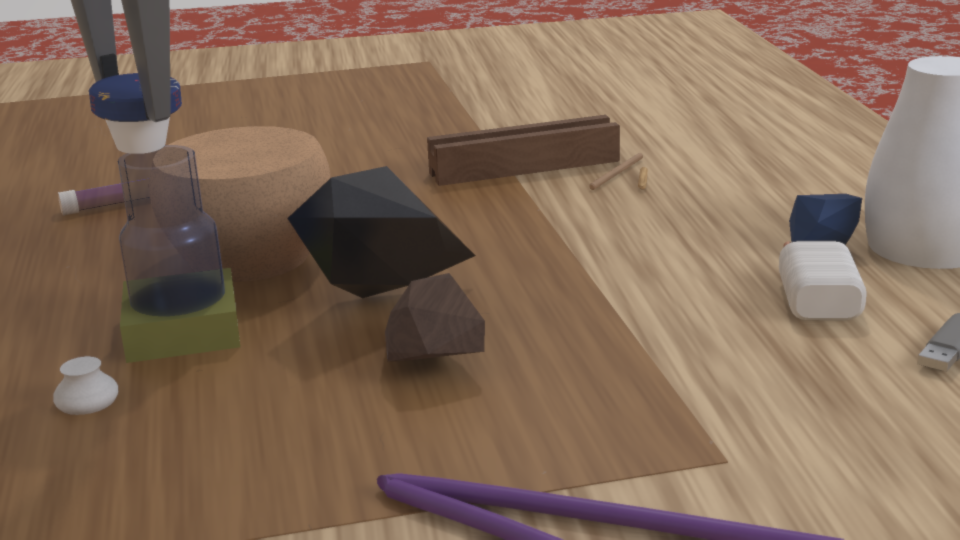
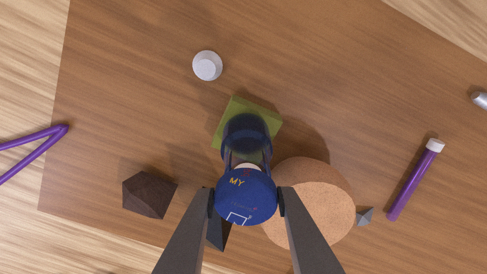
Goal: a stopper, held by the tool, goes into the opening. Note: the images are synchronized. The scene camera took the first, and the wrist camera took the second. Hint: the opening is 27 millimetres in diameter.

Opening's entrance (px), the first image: [156, 156]
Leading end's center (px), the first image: [141, 145]
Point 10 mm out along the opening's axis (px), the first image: [153, 134]
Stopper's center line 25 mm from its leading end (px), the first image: [134, 88]
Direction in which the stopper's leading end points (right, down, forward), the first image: [-0.01, 0.90, 0.44]
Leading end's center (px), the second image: [247, 175]
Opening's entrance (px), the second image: [247, 177]
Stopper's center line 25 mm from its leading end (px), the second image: [245, 202]
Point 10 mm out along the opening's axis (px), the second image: [247, 186]
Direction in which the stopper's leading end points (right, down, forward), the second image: [0.06, -0.47, 0.88]
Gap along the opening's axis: 6.7 mm
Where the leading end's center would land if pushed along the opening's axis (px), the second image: [247, 169]
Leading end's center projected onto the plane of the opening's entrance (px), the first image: [143, 160]

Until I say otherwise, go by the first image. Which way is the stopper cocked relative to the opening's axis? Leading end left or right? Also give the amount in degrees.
Left, 2 deg

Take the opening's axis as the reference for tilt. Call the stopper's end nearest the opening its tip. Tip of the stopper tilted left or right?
Left

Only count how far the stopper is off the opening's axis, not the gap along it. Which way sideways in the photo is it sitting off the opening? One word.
left

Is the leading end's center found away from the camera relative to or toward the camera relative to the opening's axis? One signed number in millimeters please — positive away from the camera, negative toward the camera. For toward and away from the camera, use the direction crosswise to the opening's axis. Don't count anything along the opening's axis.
-2.5

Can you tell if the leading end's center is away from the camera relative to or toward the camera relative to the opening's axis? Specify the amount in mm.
Toward, 2.5 mm

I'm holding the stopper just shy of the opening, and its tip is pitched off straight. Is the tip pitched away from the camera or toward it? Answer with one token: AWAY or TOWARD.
AWAY
